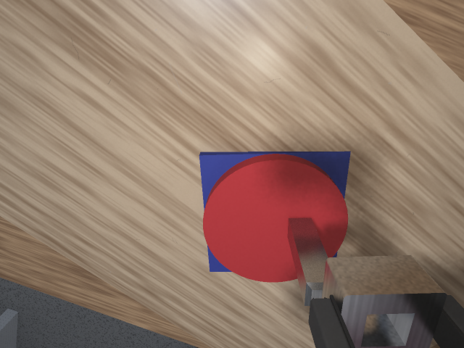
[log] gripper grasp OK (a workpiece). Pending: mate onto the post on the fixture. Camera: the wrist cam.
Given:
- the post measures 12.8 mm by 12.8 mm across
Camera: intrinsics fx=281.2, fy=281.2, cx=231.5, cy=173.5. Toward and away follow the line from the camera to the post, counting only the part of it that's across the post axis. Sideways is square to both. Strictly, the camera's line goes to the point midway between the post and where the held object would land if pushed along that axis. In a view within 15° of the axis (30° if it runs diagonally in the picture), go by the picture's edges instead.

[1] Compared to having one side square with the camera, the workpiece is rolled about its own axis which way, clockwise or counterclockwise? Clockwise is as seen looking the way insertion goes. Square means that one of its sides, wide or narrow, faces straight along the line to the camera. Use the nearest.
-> Clockwise
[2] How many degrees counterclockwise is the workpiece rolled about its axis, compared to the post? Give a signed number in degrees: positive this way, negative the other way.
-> 0
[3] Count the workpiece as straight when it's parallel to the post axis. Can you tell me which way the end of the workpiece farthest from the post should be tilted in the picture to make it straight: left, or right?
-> Left
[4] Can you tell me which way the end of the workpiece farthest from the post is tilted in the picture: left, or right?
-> Right
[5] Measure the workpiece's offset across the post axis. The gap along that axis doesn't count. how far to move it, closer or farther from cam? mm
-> farther, 6.3 mm
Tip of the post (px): (322, 298)
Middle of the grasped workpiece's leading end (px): (363, 288)
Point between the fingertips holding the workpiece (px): (376, 306)
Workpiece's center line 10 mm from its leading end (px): (376, 311)
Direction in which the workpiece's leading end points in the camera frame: [0.00, -0.38, 0.92]
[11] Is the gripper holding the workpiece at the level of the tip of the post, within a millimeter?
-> No
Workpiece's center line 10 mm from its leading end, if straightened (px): (375, 312)
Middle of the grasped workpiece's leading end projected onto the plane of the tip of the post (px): (356, 275)
